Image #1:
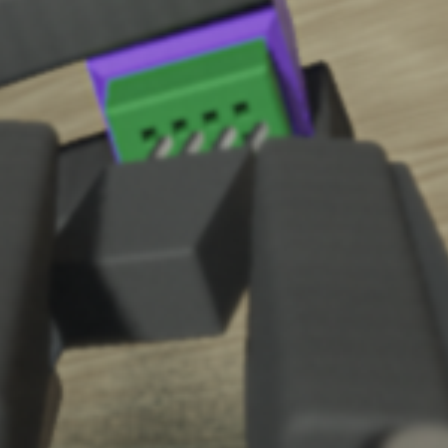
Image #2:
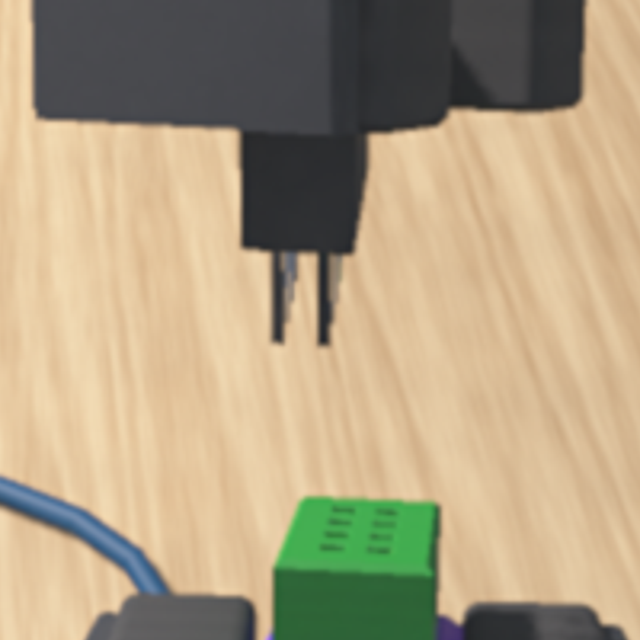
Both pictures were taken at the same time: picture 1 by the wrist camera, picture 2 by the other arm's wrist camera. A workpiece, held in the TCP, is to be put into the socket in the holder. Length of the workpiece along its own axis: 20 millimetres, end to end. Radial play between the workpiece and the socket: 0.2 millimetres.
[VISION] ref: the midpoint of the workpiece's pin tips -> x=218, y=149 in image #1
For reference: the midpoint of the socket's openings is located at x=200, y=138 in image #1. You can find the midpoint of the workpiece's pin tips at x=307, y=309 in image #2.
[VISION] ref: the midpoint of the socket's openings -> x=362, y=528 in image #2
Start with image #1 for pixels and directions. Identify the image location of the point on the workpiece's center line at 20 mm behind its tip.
x=125, y=302

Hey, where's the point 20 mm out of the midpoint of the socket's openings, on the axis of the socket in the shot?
x=202, y=253

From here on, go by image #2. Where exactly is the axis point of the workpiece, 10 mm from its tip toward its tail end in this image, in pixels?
x=307, y=147

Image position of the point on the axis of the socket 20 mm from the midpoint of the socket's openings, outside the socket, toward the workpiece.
x=370, y=173

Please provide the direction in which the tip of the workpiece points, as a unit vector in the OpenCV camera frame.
[0.00, 0.90, 0.43]

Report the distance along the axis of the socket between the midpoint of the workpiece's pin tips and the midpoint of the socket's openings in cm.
1.19 cm

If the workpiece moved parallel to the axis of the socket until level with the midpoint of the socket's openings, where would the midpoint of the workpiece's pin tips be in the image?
x=303, y=513

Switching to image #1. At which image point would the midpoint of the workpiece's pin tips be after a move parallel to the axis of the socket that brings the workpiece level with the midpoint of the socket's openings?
x=216, y=89

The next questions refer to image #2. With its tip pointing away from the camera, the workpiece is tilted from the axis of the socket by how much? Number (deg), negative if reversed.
+19

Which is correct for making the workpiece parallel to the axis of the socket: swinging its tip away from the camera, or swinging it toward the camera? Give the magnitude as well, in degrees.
Toward, 19°

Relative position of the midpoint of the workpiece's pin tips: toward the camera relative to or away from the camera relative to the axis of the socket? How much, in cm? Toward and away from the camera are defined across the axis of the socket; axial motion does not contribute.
Away, 0.27 cm

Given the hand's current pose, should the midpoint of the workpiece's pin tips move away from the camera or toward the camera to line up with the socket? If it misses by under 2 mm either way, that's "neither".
Toward

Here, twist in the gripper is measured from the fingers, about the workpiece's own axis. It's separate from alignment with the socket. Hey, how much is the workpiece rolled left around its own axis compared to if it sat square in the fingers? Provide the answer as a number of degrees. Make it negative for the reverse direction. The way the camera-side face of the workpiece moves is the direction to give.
-21

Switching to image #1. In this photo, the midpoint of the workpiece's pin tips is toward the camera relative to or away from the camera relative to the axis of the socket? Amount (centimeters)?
Toward, 0.41 cm

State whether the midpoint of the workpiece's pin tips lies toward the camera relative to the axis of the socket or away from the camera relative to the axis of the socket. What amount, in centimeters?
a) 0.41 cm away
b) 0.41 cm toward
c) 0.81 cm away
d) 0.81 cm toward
b

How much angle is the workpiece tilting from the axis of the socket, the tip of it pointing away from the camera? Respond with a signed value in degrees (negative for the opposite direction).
-6
